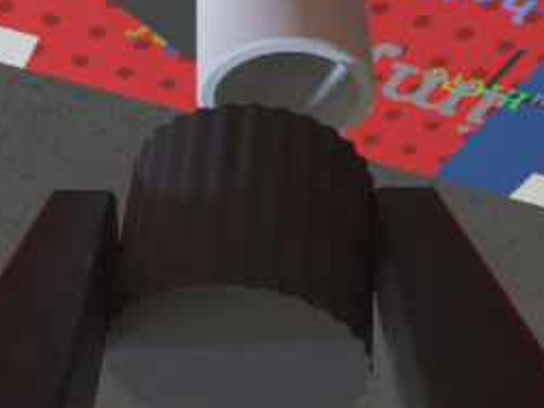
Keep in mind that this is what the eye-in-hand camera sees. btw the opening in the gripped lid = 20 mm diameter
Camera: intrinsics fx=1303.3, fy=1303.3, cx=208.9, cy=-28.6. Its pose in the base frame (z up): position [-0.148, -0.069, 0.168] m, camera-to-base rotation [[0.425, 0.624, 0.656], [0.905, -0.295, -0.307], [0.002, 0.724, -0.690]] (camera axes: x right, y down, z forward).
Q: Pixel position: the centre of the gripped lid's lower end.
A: (253, 184)
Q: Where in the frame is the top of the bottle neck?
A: (286, 98)
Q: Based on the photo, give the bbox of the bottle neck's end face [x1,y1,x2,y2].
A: [197, 40, 376, 151]
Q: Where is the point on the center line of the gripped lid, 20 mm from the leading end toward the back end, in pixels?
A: (236, 354)
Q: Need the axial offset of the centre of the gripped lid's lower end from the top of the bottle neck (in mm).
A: 8 mm
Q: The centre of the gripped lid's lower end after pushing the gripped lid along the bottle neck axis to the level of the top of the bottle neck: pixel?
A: (251, 123)
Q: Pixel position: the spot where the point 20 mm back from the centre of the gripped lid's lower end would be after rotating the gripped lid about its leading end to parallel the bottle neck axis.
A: (258, 364)
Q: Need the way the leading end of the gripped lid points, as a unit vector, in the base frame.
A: [0.12, 0.06, -0.99]
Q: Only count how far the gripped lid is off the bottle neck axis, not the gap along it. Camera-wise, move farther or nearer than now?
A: Nearer
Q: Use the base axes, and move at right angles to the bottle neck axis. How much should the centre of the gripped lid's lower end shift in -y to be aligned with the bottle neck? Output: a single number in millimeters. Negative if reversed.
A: -5
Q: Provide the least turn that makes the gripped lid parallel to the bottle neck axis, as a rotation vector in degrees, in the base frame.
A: [-3, 7, 0]
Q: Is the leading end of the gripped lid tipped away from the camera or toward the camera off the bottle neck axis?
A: away
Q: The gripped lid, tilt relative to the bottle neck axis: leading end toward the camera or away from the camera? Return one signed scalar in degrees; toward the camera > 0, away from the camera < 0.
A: -5
